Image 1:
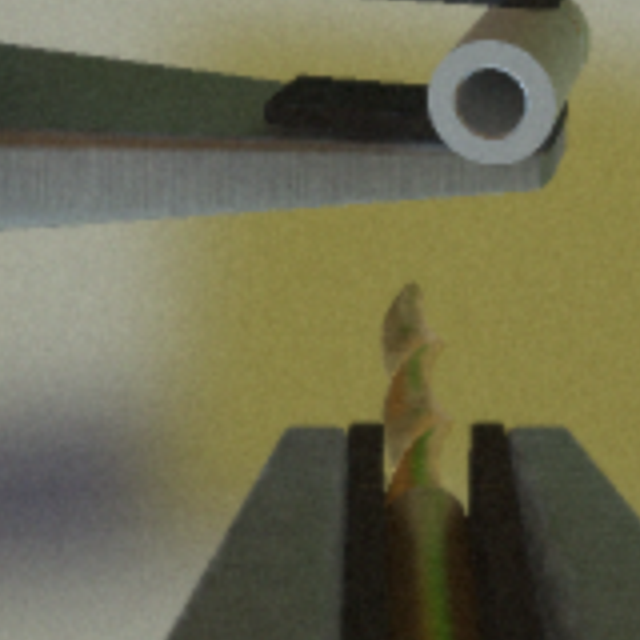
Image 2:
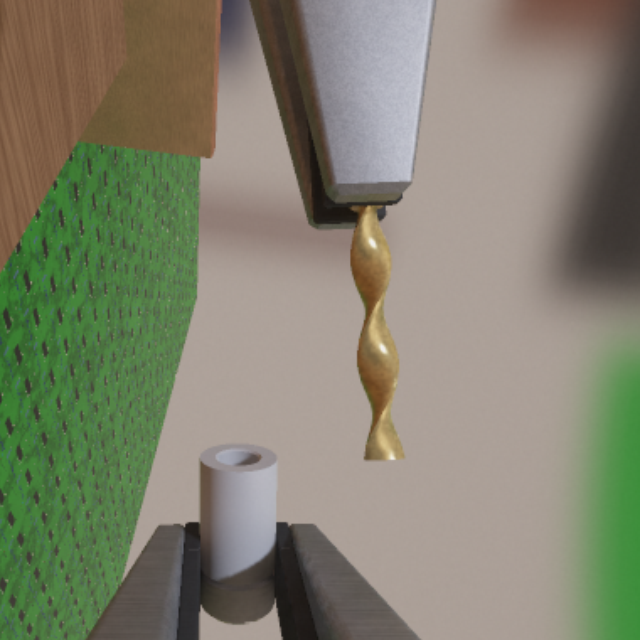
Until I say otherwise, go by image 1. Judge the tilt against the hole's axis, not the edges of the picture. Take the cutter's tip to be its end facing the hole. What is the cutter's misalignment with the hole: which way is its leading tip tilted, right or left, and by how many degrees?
Left, 16 degrees

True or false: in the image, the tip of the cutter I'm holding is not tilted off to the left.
False

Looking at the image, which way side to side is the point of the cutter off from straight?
Left

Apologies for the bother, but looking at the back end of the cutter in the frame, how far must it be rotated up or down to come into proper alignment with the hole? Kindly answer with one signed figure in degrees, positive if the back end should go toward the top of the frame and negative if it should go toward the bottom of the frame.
-2°

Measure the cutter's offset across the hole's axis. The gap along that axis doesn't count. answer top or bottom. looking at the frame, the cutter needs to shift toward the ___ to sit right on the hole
top

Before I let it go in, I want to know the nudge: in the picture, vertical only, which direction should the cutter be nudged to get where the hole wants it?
Up

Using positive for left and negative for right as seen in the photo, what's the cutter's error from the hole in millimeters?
+6.8 mm
